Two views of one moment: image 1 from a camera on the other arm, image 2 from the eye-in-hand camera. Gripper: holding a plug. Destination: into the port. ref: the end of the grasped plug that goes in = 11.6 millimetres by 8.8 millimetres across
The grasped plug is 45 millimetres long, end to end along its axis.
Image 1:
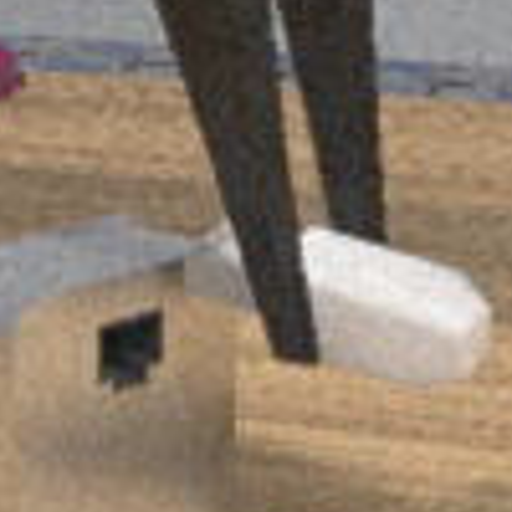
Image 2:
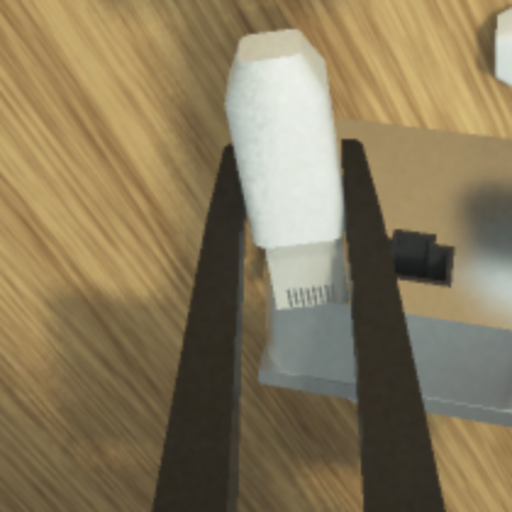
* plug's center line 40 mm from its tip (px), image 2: (275, 76)
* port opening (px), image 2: (411, 260)
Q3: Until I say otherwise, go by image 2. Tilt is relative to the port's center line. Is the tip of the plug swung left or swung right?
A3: It's swung right.
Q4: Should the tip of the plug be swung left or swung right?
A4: It should be swung left.
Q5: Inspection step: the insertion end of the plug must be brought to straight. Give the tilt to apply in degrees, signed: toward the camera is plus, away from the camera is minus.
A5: -8°
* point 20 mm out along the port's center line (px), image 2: (418, 173)
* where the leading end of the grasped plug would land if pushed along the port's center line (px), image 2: (313, 298)
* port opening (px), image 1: (131, 345)
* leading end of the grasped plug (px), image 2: (313, 292)
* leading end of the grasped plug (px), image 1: (205, 255)
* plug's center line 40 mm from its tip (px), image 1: (443, 333)
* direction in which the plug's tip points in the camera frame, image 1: [-0.85, -0.32, 0.42]
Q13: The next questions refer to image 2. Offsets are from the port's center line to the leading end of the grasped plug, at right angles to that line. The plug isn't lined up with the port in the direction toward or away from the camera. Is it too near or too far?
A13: Too near
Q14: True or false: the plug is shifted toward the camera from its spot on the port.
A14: True
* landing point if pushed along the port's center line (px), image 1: (198, 253)
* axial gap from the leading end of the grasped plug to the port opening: 1.4 mm
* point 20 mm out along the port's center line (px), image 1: (234, 376)
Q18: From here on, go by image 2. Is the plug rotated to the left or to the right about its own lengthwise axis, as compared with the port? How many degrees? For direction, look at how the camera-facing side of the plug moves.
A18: right, 12 degrees
